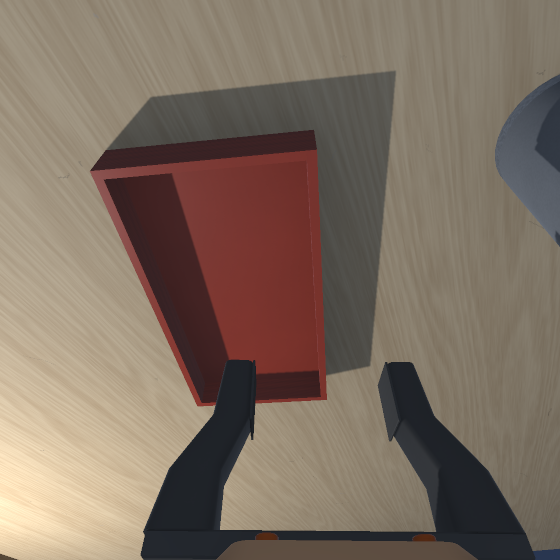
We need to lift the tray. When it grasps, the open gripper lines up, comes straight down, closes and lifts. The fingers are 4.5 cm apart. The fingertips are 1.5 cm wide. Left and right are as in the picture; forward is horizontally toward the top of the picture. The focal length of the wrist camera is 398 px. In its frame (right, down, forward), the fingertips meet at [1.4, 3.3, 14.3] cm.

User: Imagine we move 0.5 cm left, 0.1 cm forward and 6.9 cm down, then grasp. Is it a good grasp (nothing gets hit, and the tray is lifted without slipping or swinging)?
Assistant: Yes.

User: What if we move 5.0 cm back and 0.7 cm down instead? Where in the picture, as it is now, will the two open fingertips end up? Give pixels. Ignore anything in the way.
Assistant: [261, 423] and [359, 424]

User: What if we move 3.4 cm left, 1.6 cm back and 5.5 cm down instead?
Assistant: [192, 295] and [284, 297]

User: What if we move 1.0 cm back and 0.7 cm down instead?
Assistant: [257, 373] and [373, 374]

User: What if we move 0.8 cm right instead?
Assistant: [278, 372] and [403, 373]

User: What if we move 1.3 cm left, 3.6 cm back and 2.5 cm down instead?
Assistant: [234, 371] and [331, 372]

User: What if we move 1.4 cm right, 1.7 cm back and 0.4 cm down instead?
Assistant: [292, 387] and [406, 389]

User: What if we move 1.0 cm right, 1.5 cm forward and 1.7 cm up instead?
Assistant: [283, 391] and [431, 393]
